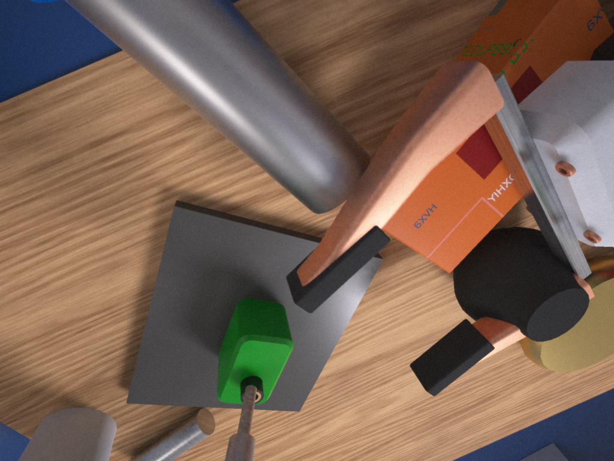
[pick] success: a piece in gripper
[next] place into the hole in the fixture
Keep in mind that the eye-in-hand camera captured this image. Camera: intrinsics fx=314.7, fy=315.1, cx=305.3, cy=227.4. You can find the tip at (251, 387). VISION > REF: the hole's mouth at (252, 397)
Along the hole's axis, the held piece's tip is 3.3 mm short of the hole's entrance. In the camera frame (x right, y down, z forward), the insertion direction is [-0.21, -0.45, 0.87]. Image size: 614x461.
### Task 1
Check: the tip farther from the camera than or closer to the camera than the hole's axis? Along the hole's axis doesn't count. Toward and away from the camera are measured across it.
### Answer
closer
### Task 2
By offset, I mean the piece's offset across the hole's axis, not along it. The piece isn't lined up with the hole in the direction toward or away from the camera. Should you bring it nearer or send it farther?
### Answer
Farther
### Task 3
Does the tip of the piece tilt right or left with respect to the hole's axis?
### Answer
right
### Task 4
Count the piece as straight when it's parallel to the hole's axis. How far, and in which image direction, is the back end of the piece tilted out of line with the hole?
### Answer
12.0° to the left
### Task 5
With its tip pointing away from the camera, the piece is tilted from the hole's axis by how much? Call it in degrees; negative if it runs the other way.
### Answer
0.4
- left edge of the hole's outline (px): (246, 398)
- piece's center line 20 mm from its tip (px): (241, 447)
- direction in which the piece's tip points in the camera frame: [0.00, -0.45, 0.89]
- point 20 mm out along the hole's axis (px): (255, 453)
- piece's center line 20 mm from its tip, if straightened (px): (255, 446)
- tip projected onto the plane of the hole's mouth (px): (251, 379)
